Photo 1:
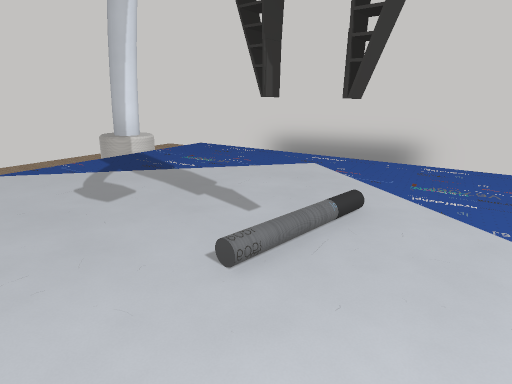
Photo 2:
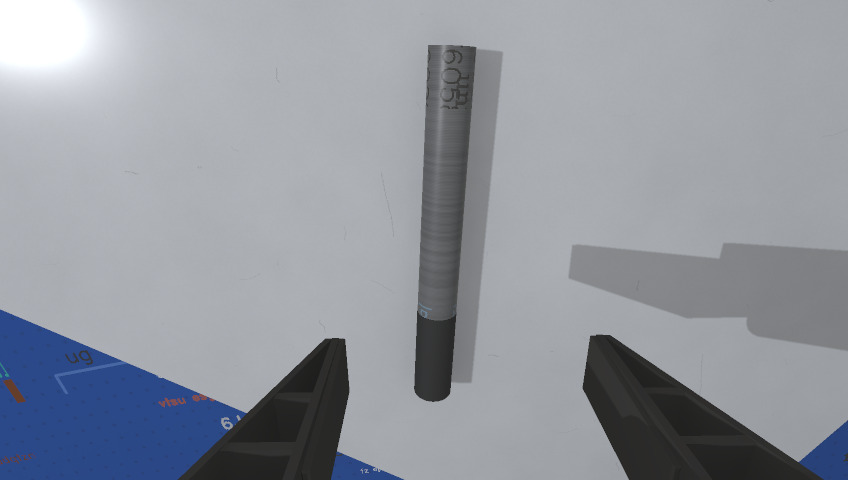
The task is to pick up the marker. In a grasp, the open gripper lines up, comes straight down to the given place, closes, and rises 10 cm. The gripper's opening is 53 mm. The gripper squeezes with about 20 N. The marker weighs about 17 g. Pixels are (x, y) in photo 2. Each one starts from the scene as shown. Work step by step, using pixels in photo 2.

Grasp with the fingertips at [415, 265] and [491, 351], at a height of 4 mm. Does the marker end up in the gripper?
Way in: a finger hits the marker at [428, 266].
Answer: No.

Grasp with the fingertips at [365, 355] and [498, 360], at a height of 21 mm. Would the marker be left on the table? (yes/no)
Way in: clear.
Between the pads: nothing. They close 5 mm short of it.
Answer: yes

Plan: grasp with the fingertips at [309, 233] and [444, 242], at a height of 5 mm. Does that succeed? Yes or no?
Way in: a finger hits the marker at [444, 269].
Answer: No
